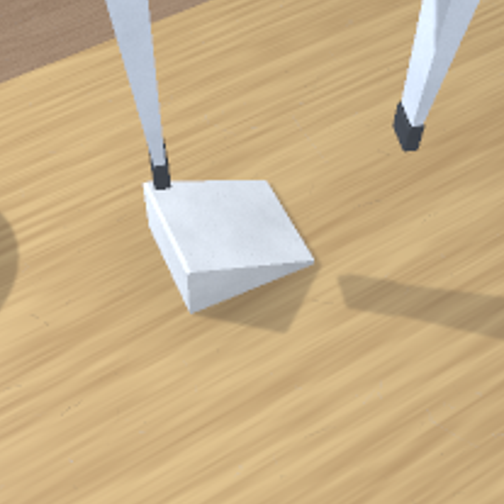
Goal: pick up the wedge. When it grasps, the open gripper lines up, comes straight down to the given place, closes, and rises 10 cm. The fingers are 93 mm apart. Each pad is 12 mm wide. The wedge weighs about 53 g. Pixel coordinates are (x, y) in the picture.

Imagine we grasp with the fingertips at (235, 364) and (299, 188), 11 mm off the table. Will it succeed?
No.
